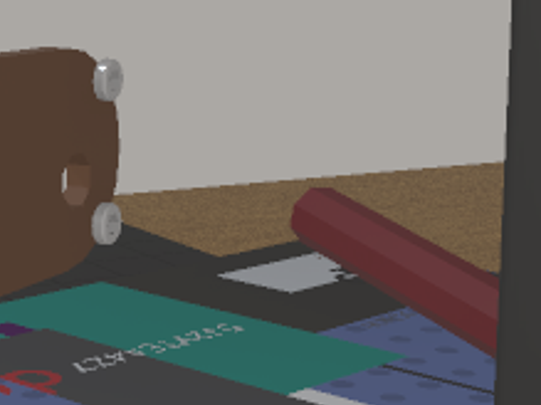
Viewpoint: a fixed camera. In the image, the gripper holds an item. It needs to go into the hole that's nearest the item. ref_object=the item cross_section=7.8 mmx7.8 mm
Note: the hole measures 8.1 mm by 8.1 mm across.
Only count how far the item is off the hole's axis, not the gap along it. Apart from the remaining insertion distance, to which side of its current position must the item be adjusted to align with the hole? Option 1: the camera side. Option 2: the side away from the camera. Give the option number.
2
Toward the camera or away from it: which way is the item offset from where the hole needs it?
Toward
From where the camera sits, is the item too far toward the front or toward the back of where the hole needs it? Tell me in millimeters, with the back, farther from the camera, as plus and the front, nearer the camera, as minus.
-2.7 mm
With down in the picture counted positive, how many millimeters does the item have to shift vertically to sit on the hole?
-1.4 mm
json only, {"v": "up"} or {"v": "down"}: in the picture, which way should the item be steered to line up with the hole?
{"v": "up"}
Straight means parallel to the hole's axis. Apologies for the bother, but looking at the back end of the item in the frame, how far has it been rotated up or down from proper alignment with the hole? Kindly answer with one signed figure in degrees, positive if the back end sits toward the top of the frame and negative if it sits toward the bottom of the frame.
-15°
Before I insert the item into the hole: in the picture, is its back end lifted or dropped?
Dropped
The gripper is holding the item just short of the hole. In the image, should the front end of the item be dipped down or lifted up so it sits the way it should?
down
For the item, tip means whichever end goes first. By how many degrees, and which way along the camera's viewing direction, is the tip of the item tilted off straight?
31° away from the camera
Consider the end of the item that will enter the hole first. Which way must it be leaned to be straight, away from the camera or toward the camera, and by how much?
Toward the camera, 31°
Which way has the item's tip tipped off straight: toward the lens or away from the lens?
Away from the lens, by 31°.
